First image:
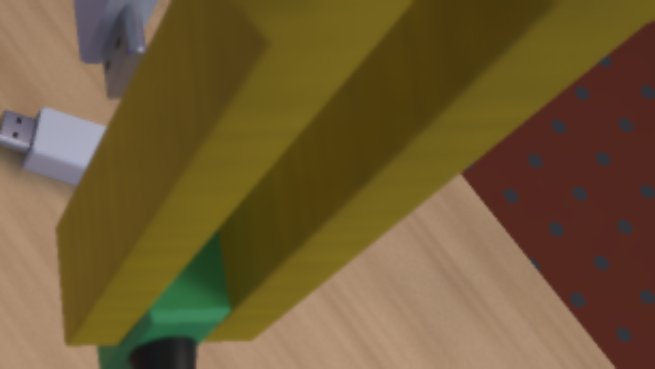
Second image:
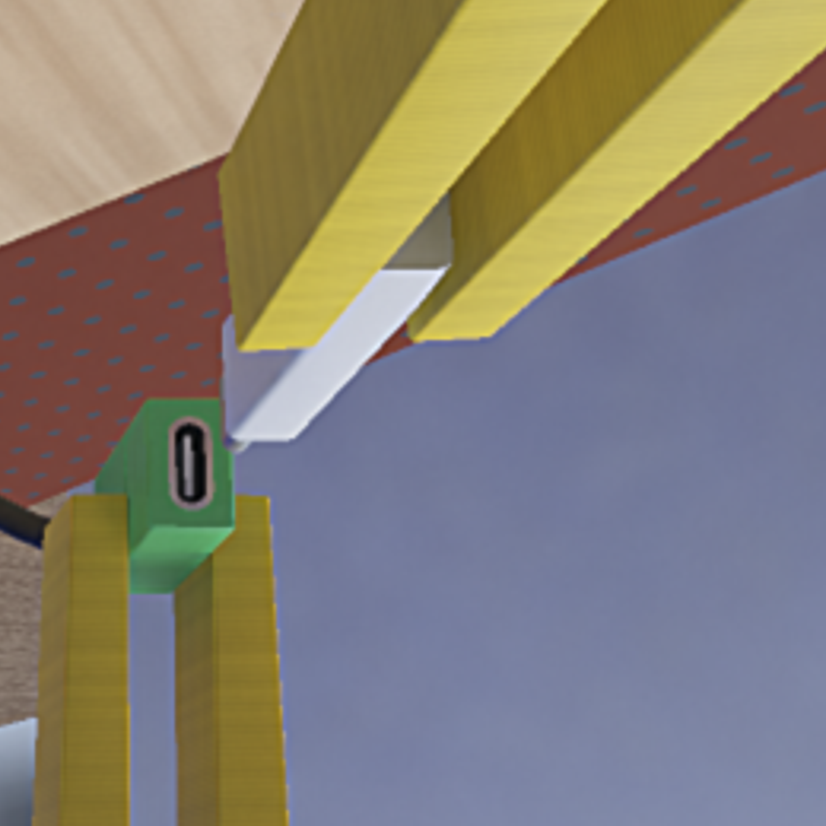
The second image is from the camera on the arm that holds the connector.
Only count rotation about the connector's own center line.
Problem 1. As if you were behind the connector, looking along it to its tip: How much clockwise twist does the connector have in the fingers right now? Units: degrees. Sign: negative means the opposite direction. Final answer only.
3

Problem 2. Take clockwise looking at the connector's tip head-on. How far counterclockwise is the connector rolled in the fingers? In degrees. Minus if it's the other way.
3
